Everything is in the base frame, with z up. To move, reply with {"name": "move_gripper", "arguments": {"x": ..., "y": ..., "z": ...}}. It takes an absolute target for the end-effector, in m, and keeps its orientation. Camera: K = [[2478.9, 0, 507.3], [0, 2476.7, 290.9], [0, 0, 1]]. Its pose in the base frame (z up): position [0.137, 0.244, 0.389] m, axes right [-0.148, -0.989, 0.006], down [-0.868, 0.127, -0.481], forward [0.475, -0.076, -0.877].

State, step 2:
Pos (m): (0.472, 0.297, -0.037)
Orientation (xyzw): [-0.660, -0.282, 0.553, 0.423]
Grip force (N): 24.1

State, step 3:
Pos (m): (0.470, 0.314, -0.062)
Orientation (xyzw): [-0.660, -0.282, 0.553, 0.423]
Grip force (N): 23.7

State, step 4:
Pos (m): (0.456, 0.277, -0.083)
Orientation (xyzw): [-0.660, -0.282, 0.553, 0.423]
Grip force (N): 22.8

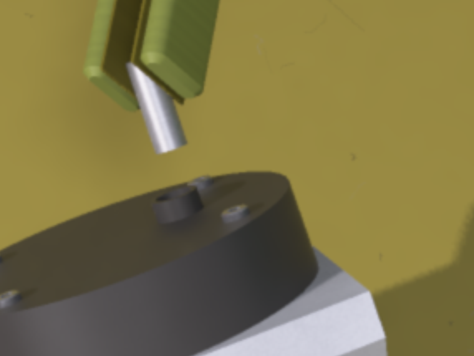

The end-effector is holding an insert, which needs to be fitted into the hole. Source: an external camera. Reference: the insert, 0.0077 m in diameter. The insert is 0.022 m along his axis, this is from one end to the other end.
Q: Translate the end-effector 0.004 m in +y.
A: {"name": "move_gripper", "arguments": {"x": 0.456, "y": 0.281, "z": -0.083}}
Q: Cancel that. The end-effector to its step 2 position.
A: {"name": "move_gripper", "arguments": {"x": 0.472, "y": 0.297, "z": -0.037}}
